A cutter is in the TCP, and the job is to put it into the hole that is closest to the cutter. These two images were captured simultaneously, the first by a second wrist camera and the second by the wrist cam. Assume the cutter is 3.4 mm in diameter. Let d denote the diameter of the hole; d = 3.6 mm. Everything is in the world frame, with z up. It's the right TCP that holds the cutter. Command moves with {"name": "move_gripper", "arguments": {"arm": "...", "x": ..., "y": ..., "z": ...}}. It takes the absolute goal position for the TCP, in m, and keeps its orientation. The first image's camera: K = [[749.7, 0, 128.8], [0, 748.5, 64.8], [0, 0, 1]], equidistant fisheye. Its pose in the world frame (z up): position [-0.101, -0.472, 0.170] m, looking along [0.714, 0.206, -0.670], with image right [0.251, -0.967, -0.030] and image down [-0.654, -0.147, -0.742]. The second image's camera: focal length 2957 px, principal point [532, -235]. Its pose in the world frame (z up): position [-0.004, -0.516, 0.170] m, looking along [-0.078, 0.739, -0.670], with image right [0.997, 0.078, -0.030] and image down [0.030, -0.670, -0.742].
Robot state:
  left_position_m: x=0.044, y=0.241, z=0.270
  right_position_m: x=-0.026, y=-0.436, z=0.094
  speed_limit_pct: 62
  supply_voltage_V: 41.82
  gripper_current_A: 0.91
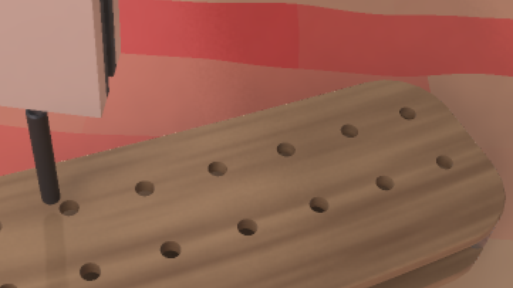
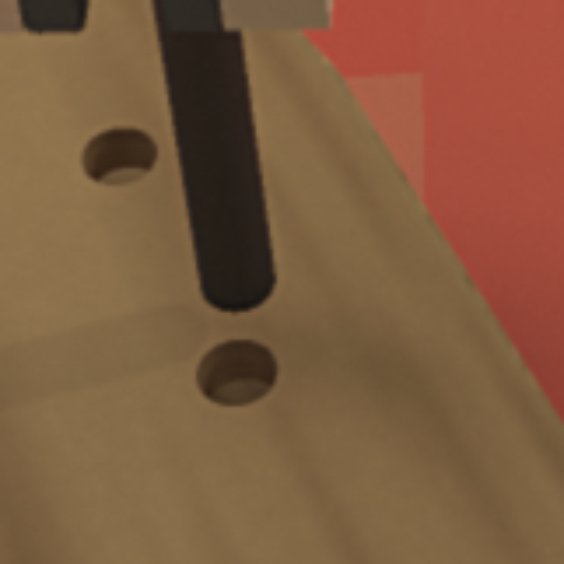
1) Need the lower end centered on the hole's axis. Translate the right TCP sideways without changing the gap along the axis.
{"name": "move_gripper", "arguments": {"arm": "right", "x": -0.026, "y": -0.439, "z": 0.094}}

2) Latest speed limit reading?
62%

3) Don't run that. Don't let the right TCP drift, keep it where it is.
{"name": "move_gripper", "arguments": {"arm": "right", "x": -0.026, "y": -0.436, "z": 0.094}}
